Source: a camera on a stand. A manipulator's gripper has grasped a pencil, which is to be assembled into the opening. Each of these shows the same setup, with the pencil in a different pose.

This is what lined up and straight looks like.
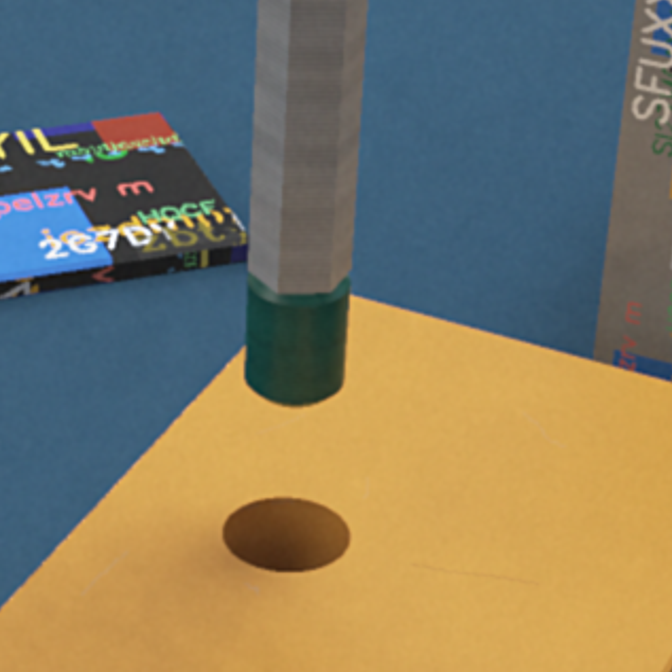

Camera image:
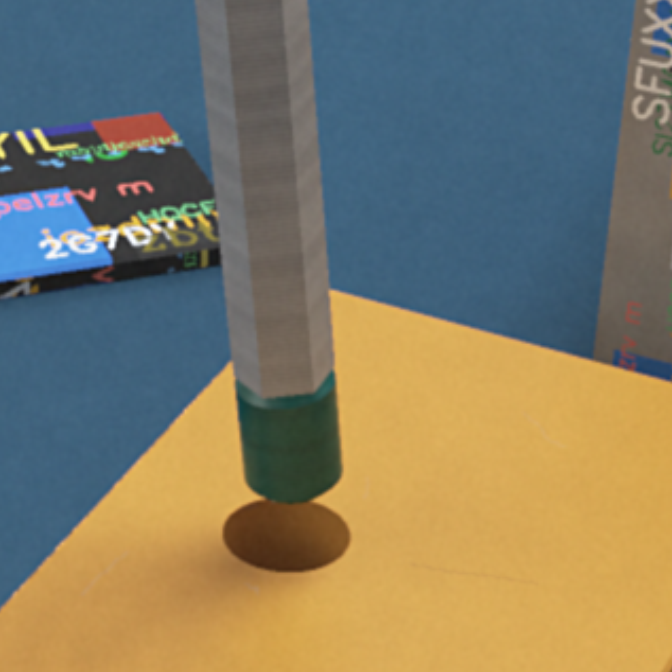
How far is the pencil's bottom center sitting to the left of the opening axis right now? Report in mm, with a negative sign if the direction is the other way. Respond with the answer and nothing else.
-0.5
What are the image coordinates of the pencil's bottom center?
(294, 480)
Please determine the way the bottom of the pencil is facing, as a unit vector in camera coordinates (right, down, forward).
[0.08, 0.81, 0.57]

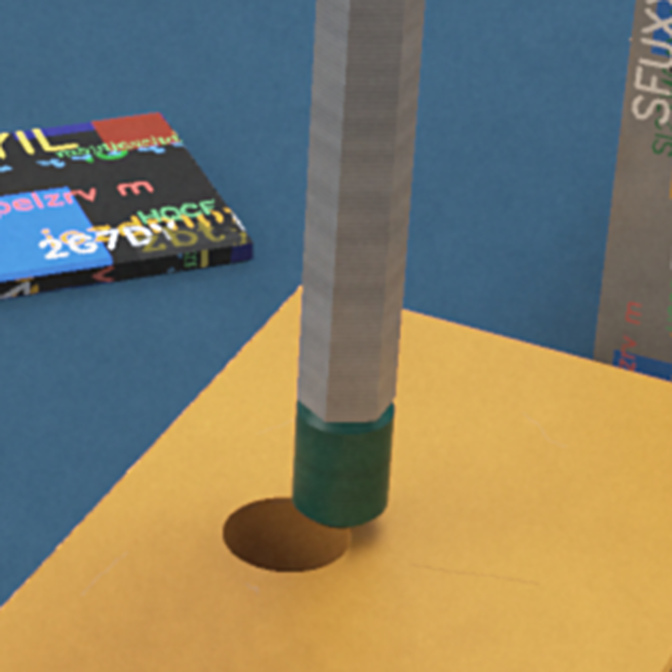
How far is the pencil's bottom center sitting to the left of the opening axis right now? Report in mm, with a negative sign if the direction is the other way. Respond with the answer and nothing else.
-4.7
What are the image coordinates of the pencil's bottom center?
(339, 506)
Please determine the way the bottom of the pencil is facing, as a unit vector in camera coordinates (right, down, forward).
[-0.03, 0.83, 0.56]

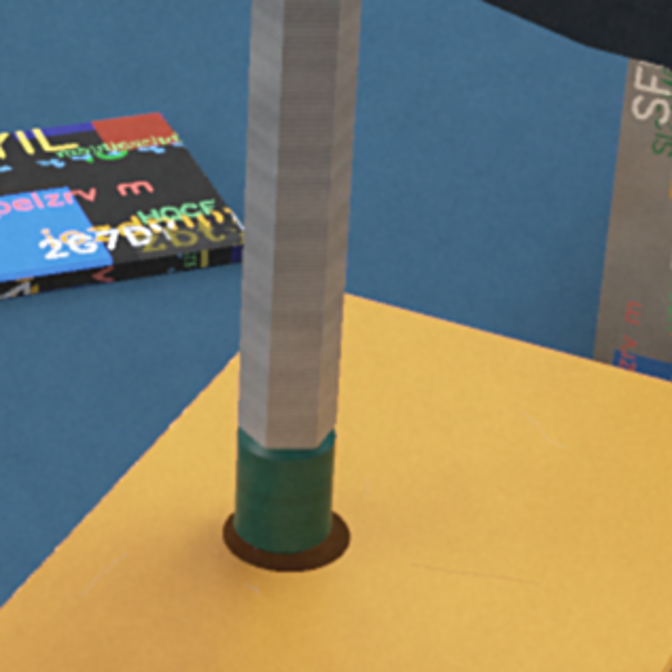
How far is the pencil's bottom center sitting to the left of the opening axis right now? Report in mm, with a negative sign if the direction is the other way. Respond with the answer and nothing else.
0.4
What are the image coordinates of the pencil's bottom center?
(282, 532)
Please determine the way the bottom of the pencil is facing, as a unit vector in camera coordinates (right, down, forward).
[-0.03, 0.83, 0.55]

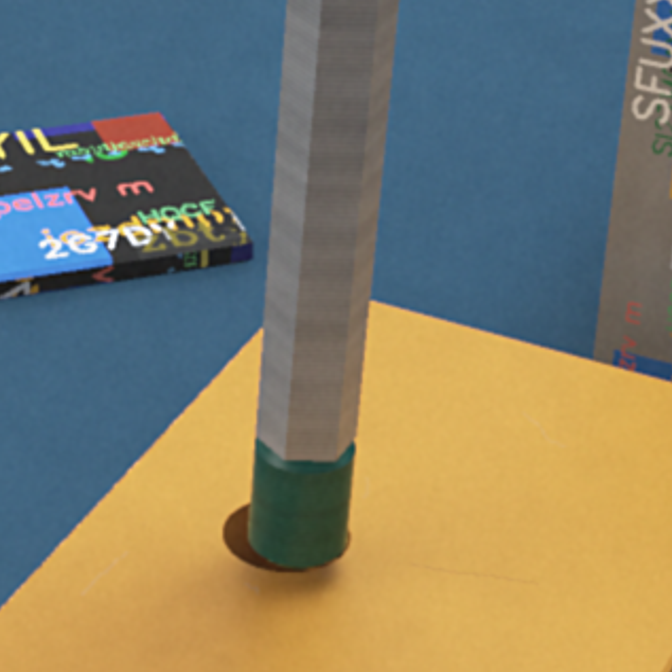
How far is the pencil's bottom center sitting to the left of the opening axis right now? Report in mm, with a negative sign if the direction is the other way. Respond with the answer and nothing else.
-1.0
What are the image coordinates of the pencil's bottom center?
(296, 546)
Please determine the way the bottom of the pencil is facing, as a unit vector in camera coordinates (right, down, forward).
[-0.06, 0.83, 0.55]

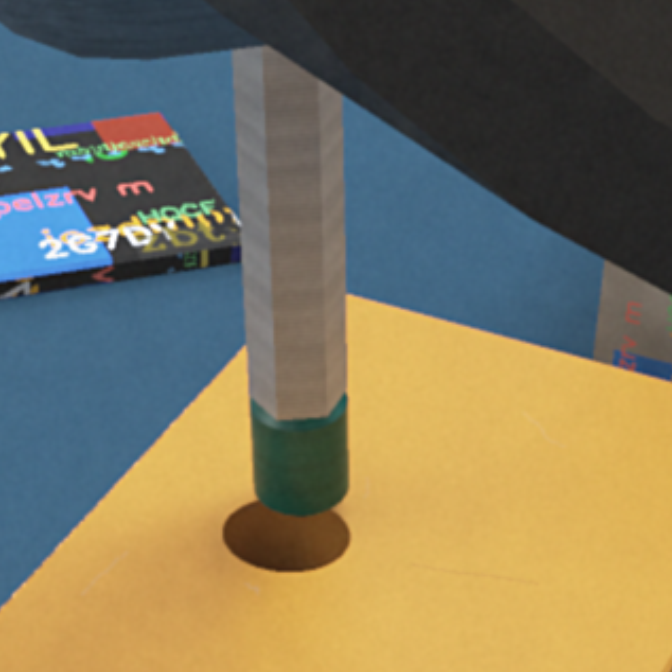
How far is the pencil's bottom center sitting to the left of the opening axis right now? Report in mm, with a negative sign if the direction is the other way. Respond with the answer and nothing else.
-1.2
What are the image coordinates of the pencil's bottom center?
(301, 492)
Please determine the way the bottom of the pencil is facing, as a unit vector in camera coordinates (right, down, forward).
[0.04, 0.77, 0.64]

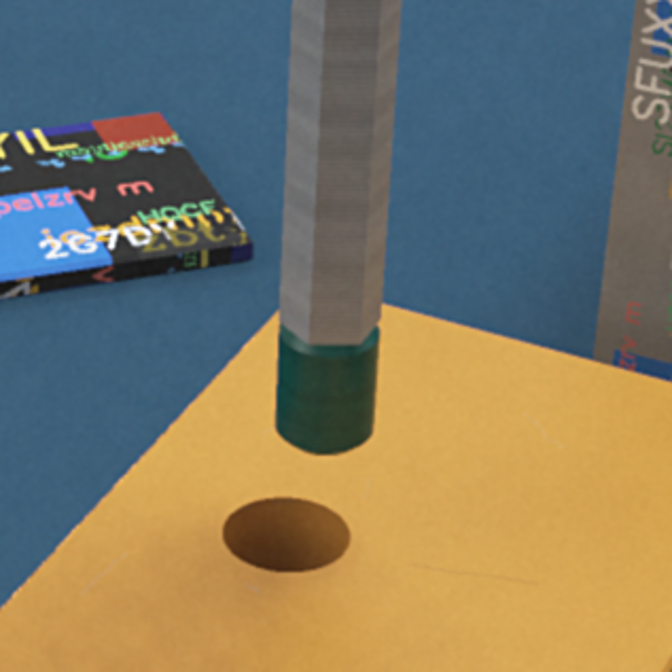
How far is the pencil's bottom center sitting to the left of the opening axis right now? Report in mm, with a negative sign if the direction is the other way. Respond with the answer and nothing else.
-2.9
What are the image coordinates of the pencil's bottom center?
(323, 434)
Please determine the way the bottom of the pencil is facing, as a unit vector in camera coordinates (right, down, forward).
[-0.03, 0.83, 0.56]
